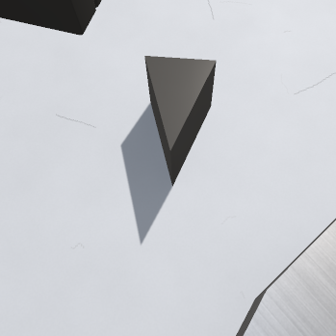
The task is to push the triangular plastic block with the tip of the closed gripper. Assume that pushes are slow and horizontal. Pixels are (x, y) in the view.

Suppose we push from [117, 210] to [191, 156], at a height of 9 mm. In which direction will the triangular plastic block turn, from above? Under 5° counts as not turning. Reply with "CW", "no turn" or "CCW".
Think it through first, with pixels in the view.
In the view, it goes mostly right.
The center of mass is at [177, 109]. Projected to the push's height, it's at [178, 120].
The push's line passes below the center of mass.
Pushing right, below the center of mass, turns it counterclockwise.
Answer: CCW
